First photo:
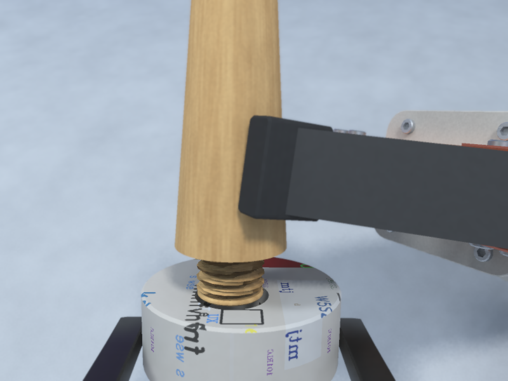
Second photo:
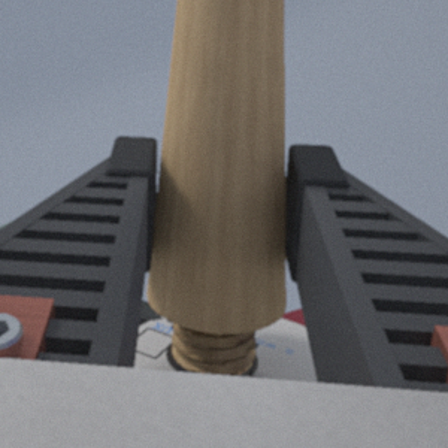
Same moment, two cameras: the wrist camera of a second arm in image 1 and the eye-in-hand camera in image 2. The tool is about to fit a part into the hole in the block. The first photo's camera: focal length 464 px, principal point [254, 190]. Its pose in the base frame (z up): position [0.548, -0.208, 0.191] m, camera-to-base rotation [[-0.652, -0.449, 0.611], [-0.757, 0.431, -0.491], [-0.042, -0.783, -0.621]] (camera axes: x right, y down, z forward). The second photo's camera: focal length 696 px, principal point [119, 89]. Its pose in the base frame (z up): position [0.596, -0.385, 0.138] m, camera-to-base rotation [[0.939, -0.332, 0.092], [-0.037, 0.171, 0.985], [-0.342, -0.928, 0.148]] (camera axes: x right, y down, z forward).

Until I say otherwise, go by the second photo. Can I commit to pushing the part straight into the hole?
Yes. It's lined up and straight, so push it straight in.
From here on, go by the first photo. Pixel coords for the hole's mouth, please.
[231, 294]
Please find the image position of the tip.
[230, 293]
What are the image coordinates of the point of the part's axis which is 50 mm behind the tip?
[233, 75]
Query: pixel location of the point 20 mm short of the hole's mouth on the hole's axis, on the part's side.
[232, 211]
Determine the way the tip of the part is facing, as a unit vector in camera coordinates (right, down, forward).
[-0.02, 0.99, 0.17]
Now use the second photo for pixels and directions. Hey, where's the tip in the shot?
[212, 354]
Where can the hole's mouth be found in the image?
[211, 356]
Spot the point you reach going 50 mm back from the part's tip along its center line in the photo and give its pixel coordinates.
[225, 97]
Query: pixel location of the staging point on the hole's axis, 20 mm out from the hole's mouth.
[216, 257]
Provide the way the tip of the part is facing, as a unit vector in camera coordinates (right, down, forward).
[-0.02, 0.98, 0.19]
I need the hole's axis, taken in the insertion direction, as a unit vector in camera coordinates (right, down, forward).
[-0.02, 0.98, 0.19]
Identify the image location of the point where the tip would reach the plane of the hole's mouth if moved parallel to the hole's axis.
[212, 355]
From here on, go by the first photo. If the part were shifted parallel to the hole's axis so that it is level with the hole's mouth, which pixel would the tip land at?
[230, 294]
